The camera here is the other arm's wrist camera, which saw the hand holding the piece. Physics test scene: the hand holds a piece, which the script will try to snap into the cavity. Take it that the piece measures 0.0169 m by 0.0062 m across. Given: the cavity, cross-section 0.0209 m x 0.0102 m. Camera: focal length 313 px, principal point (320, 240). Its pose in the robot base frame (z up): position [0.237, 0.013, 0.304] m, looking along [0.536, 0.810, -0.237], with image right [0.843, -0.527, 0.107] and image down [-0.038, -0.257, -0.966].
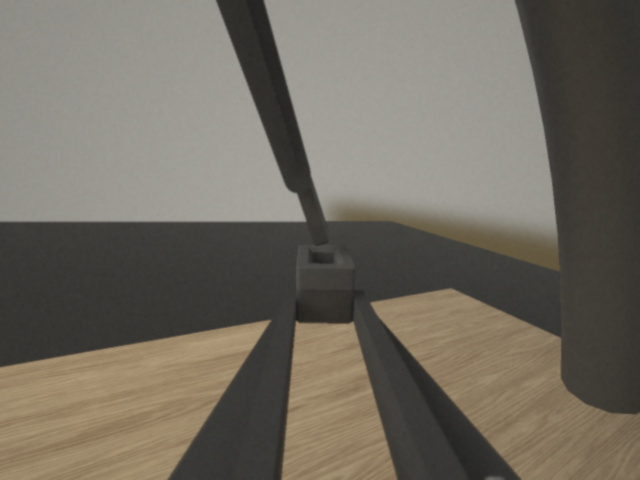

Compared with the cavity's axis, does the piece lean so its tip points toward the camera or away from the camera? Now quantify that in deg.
away, 6 deg
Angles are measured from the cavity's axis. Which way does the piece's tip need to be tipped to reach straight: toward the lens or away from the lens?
Toward the lens, by 6°.
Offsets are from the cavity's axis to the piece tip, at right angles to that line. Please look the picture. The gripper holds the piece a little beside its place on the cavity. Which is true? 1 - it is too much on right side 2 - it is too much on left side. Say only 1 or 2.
2
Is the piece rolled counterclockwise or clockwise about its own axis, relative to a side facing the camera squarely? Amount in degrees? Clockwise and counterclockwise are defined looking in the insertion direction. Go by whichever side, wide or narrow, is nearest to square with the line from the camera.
clockwise, 7 deg
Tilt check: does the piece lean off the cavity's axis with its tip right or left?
right
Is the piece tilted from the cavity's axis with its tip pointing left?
no
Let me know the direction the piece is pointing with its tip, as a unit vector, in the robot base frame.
[0.39, -0.14, -0.91]
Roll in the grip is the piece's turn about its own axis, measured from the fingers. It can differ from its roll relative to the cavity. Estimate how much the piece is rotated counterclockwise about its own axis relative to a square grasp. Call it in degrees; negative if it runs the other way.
-4
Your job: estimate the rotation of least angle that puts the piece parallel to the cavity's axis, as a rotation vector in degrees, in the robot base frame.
[6, 19, 0]
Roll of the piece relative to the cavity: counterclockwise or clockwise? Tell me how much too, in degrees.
clockwise, 4 deg
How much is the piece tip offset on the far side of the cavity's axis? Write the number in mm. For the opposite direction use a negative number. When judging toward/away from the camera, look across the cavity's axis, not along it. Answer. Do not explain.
+5.1
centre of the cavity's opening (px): (324, 254)
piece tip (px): (322, 238)
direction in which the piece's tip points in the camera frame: [0.30, 0.90, 0.31]
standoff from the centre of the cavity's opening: 5.8 mm
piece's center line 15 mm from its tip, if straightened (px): (323, 204)
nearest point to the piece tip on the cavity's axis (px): (324, 241)
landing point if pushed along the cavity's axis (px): (322, 251)
